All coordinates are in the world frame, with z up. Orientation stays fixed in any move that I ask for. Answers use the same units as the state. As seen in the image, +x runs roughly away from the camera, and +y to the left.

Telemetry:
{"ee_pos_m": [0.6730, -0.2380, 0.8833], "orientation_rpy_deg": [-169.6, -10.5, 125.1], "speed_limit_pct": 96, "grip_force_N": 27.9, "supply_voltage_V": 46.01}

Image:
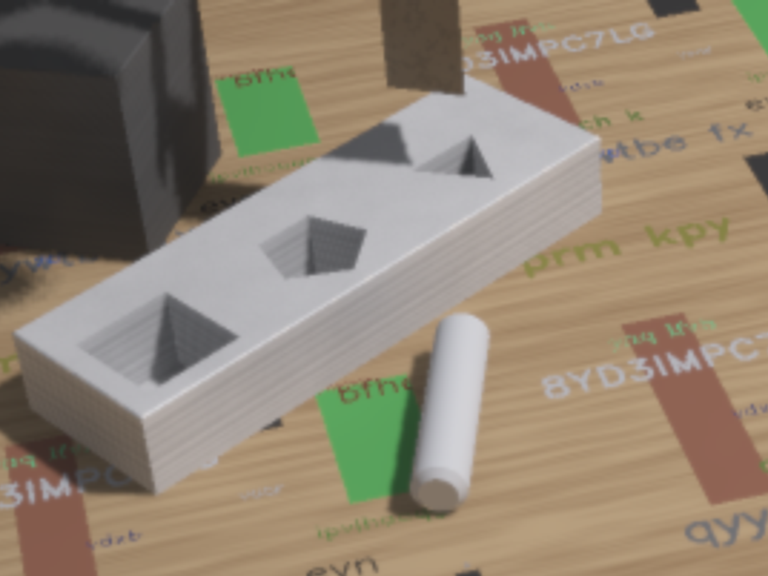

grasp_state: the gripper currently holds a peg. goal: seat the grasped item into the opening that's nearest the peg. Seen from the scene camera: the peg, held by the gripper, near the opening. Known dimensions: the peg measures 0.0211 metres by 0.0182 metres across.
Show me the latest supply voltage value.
46.01 V
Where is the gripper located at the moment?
[0.6730, -0.2380, 0.8833]
